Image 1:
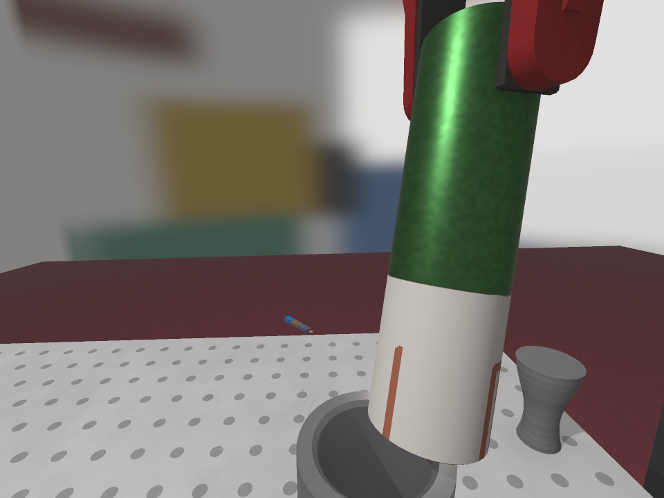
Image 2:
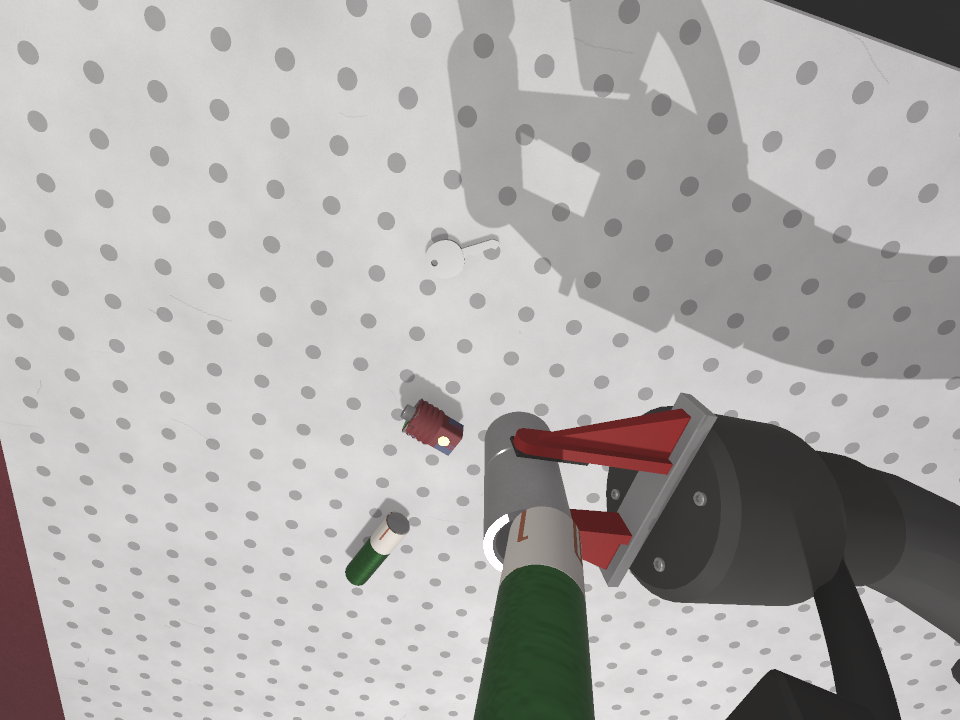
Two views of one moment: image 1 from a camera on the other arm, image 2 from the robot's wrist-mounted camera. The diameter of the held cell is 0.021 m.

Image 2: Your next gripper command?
Swing the held cell's rear end 7° right and 13° farther from the camera, pivoting on its leading end. Shift the held cell 4.7 mm left and 7.7 mm farther from the camera. Then guide it straight in.
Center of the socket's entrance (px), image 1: [373, 443]
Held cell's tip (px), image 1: [424, 424]
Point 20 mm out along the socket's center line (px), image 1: [377, 348]
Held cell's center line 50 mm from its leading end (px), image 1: [464, 155]
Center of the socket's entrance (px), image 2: [530, 545]
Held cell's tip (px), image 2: [544, 538]
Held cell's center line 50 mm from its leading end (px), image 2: [535, 698]
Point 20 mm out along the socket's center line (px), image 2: [536, 603]
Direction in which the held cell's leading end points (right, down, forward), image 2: [0.18, -0.20, 0.96]
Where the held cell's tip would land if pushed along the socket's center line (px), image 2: [542, 525]
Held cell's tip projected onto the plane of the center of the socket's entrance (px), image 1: [422, 447]
